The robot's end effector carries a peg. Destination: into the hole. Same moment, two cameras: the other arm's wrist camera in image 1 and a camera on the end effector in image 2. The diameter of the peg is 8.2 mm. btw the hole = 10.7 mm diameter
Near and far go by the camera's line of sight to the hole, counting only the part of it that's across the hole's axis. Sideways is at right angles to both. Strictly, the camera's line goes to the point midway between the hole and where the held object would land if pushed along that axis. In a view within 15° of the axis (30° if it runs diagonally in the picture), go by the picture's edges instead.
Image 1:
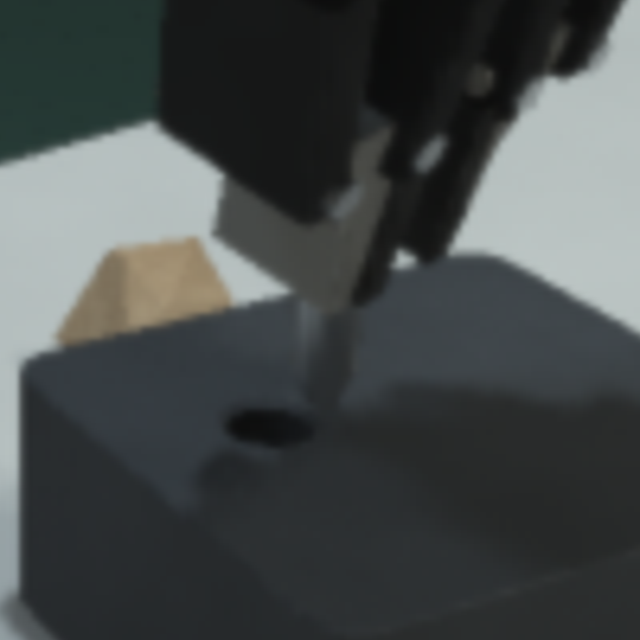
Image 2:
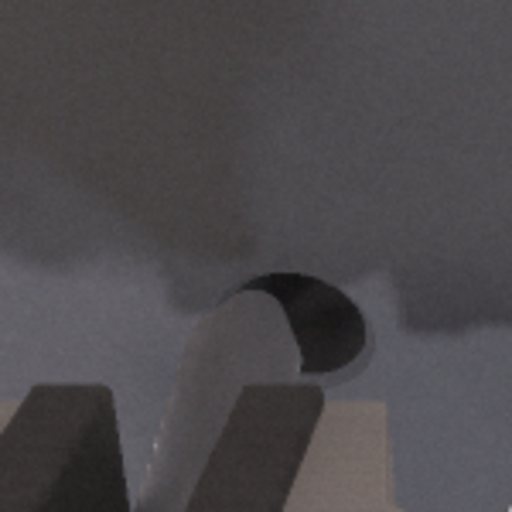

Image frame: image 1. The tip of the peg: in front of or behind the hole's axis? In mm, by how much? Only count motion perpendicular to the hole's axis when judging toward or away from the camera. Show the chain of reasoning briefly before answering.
Image 1: leading end at (321, 398), hole at (268, 422)
Image 2: leading end at (255, 311), hole at (295, 332)
Let g be the gap along the axis, d the offset away from image 1's camera, and s the offset to the right in image 1
s ≈ 6.1 mm
In image 1 it looks 3.2 mm out along the axis: 0.88 g + 0.47 d - 0.01 s = 3.2
In image 2 it looks -3.1 mm across the axis (right is positive): -0.58 d - 0.82 s = -3.1
Solving: g = 5.5 mm, d = -3.3 mm
Final answer: 3.3 mm in front

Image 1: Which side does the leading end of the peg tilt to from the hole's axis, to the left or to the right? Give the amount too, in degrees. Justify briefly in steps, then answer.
Leading end at (321, 398)
10 mm back along its center line: (326, 325)
If it were straight, that would be at (324, 323)
The difference has a component of 1.6 px to the right
At about 8.59 px/mm, that's 1.6 / 8.59 = 0.2 mm
Its back end leans asin(0.2 / 10) = 1° that way, so its leading end points to the left
Final answer: 1° left

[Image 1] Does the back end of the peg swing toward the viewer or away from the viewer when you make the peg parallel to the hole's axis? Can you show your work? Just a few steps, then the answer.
If it were straight, the peg would be seen about 63° from end-on
It's seen about 59° from end-on
Its back end leans 63 - 59 = 4° toward the viewer, so its leading end points away from the viewer
Final answer: Away

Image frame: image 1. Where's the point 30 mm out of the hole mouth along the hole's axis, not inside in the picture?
(277, 195)

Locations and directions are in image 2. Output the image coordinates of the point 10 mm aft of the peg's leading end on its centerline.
(231, 400)

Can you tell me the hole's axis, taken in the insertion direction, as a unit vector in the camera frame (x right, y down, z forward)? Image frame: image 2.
[0.05, -0.70, 0.71]

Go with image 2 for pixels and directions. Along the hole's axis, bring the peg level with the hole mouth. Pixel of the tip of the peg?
(270, 264)

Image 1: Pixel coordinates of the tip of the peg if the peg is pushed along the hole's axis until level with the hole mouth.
(319, 438)
